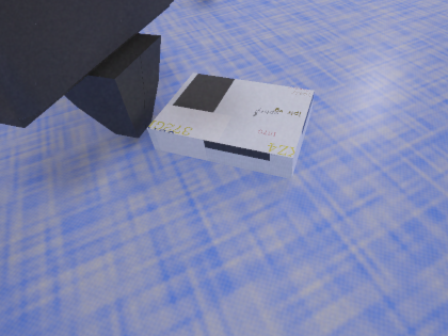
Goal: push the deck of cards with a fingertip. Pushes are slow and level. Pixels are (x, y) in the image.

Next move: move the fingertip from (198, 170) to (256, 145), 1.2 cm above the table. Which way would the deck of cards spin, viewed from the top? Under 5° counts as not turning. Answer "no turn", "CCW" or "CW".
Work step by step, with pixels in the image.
In the image, it goes mostly right.
The center of mass is at (236, 119). Projected to the push's height, it's at (235, 115).
The push's line passes below the center of mass.
Pushing right, below the center of mass, turns it counterclockwise.
Answer: CCW
